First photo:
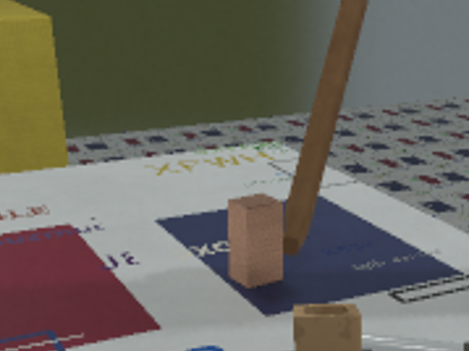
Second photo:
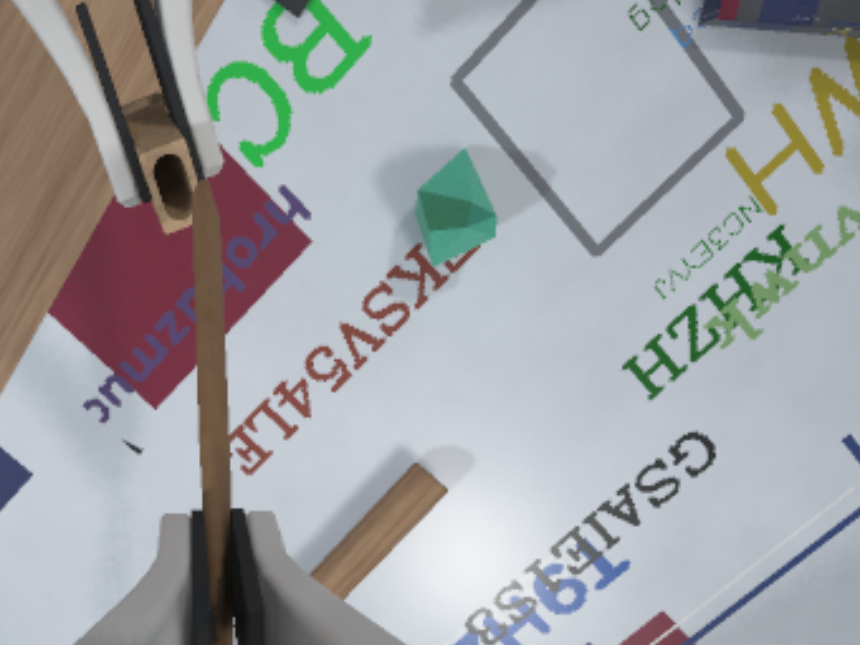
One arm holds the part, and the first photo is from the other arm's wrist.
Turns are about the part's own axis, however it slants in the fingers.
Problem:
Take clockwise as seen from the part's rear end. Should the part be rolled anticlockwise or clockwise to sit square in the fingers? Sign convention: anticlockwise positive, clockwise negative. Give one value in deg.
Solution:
-13.7
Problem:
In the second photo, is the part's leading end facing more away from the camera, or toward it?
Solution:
Away
